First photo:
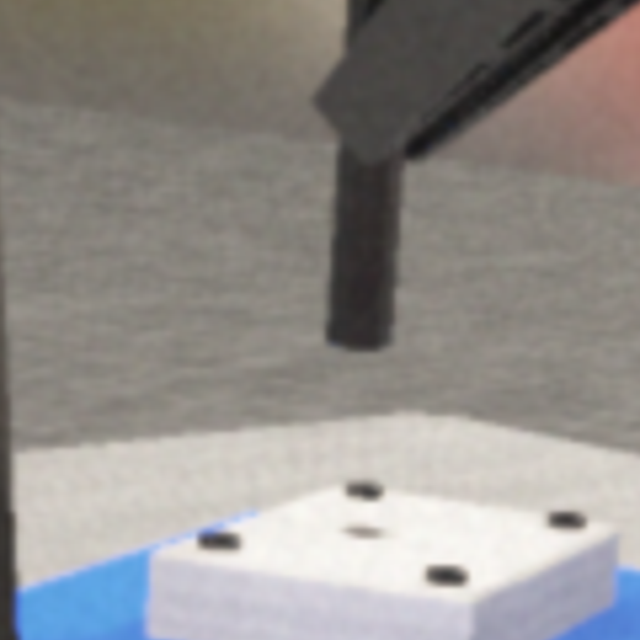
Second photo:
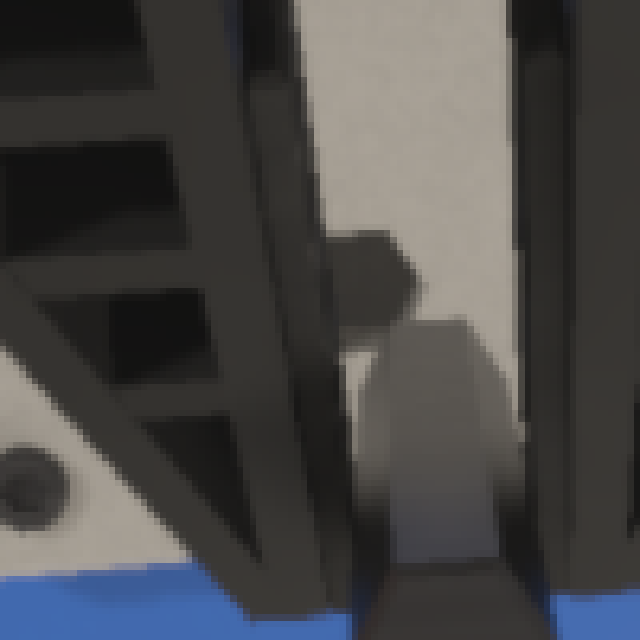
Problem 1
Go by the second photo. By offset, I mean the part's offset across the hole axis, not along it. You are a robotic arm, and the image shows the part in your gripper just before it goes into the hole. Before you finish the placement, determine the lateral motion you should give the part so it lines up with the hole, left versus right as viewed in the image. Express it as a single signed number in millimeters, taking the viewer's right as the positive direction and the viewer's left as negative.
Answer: -3.9 mm
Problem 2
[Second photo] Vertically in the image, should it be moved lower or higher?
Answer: Higher
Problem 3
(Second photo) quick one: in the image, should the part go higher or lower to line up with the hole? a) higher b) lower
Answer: a
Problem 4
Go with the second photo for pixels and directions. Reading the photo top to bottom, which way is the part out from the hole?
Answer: Toward the bottom
